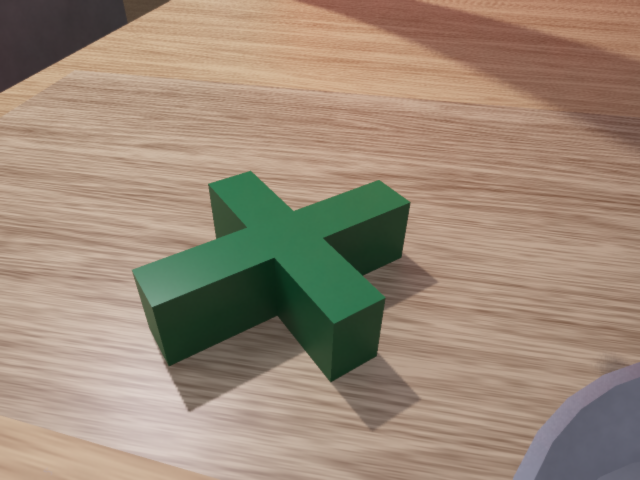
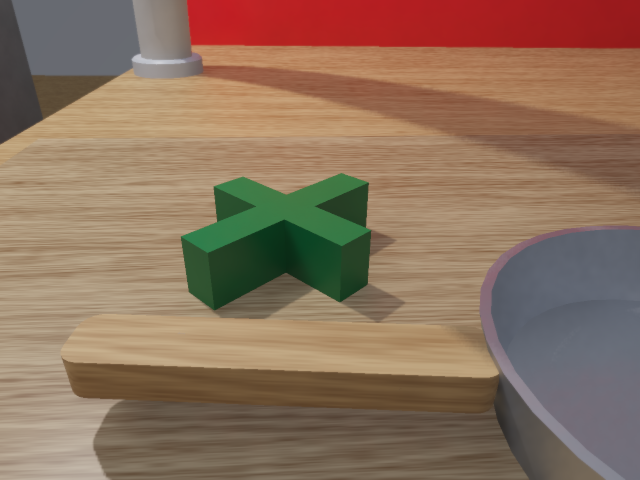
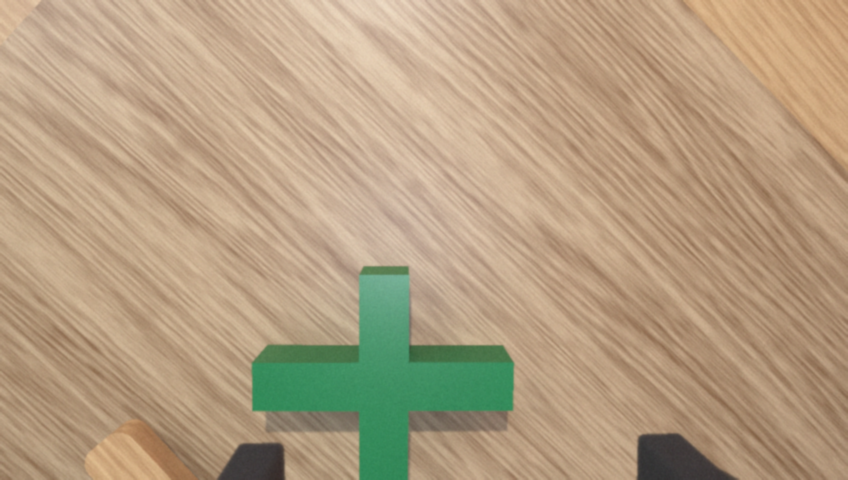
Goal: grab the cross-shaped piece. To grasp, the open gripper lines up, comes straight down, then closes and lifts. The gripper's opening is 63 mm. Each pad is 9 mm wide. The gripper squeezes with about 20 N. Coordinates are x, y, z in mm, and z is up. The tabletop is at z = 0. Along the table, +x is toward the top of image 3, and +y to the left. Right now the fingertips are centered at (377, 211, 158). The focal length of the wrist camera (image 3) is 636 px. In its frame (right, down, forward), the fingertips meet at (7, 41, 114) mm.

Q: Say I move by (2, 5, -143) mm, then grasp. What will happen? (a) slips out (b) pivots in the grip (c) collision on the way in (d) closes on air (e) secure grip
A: e

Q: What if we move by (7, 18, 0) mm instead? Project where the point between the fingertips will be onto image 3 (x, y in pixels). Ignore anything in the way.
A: (360, 433)

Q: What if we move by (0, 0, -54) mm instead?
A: (443, 378)

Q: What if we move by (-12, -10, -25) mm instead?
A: (497, 470)

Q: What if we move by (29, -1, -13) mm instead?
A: (459, 298)
